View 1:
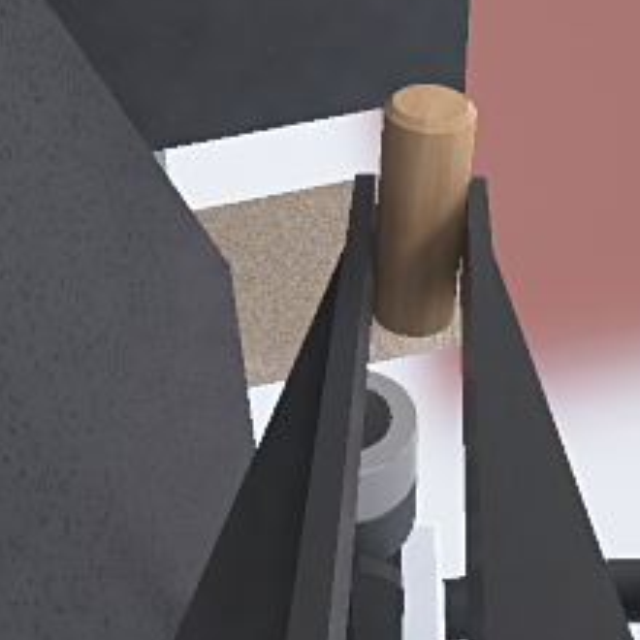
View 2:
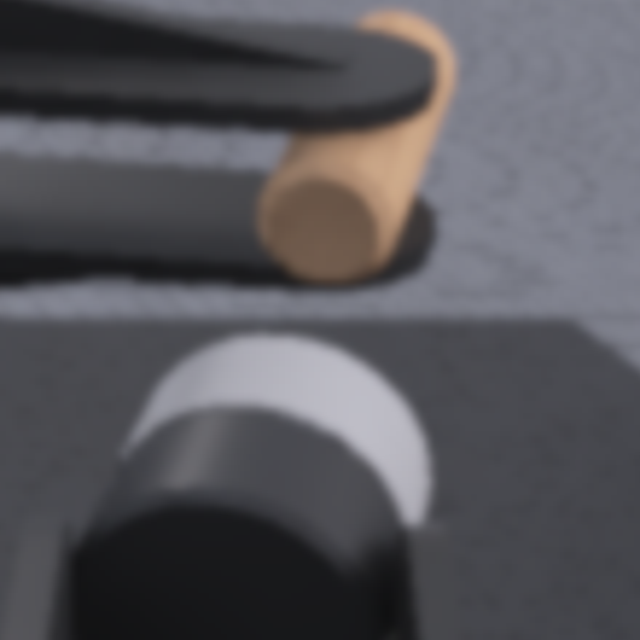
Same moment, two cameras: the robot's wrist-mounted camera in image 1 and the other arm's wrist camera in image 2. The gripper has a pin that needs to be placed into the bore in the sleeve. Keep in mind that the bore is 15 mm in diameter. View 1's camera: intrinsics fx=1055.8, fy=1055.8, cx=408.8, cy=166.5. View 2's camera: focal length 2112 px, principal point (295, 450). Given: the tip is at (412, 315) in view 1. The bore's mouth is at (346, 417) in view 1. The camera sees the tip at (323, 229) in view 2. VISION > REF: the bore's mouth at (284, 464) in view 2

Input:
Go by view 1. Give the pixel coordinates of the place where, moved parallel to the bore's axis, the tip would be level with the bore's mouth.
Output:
(409, 423)
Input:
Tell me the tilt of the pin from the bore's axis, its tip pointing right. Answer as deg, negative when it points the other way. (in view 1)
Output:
-3
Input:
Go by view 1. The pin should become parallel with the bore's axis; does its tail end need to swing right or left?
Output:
Left
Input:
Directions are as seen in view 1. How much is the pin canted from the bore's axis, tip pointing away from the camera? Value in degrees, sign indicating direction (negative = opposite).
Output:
-1
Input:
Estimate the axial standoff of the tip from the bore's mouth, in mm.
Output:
23.1 mm
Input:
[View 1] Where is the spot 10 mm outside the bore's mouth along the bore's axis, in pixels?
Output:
(345, 372)
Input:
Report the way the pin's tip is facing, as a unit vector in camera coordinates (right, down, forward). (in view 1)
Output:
[-0.07, 0.85, 0.53]
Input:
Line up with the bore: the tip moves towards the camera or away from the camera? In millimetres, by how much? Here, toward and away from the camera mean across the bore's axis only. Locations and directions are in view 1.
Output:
Away, 1.5 mm
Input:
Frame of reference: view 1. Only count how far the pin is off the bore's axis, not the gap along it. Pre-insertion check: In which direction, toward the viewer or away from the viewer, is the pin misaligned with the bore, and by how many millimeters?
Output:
Toward the viewer, 1.5 mm
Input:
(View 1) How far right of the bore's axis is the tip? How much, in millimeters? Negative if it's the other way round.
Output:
10.2
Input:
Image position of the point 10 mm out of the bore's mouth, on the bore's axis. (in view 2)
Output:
(307, 404)
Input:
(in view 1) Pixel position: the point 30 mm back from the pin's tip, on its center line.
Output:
(426, 145)
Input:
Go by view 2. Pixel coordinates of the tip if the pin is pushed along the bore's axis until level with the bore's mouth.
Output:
(269, 351)
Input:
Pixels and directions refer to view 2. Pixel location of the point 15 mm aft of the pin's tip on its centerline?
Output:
(355, 156)
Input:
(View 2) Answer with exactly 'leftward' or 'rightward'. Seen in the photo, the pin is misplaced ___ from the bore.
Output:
leftward
